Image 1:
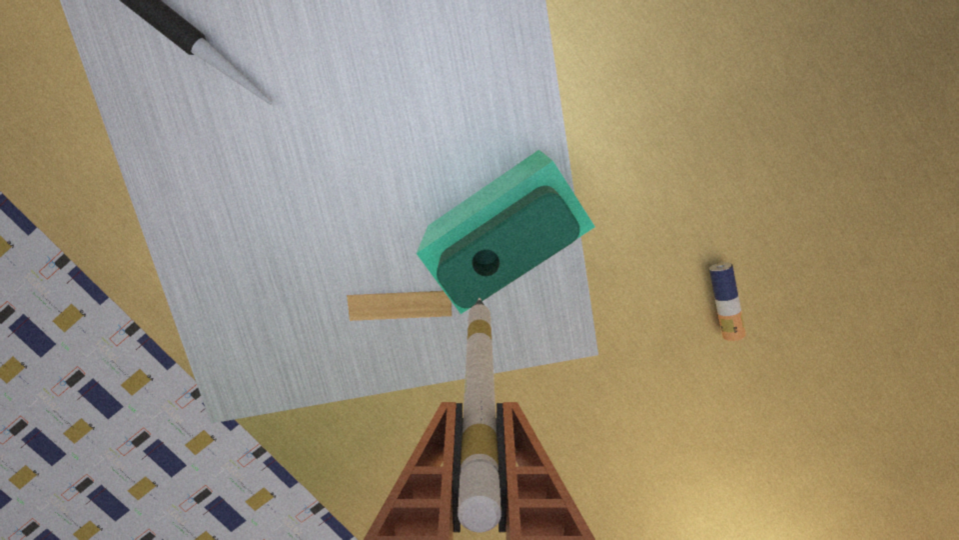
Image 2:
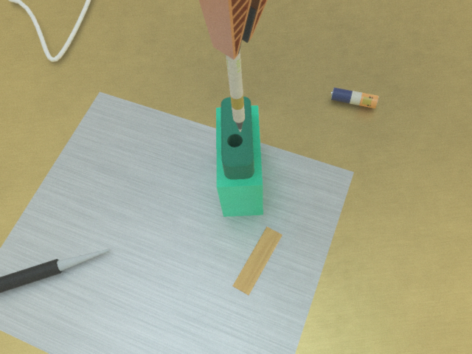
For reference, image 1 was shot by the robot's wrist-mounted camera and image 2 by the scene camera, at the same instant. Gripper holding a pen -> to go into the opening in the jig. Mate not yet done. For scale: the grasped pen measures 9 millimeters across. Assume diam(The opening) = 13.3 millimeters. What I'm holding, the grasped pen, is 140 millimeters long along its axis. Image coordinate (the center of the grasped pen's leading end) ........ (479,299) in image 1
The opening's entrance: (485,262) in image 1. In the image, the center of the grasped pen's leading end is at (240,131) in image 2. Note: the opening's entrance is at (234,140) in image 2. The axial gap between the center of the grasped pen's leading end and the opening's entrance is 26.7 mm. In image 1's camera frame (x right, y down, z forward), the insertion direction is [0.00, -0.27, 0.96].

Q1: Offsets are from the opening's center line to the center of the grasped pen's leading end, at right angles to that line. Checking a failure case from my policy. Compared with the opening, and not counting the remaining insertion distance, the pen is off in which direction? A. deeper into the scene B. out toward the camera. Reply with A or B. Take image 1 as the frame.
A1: A
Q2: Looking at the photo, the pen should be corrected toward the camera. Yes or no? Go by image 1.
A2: Yes
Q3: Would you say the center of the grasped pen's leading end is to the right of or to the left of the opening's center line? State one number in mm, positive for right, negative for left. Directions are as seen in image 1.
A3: -3.2
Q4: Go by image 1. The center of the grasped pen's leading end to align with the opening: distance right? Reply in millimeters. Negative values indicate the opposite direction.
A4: 3.2
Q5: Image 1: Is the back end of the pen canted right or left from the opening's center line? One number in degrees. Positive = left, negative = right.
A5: 0
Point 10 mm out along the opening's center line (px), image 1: (486,268)
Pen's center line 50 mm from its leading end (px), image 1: (479,344)
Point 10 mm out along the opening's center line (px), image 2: (234,134)
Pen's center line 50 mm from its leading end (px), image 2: (236,93)
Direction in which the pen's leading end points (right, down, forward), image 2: [0.07, 0.44, 0.89]
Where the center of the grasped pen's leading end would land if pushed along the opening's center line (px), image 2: (241,148)
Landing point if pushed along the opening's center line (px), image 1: (479,281)
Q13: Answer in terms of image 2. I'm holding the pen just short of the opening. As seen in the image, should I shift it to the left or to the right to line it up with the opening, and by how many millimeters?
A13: To the left, 5.2 mm
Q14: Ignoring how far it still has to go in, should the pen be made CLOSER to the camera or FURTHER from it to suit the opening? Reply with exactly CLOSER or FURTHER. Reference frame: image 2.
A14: FURTHER
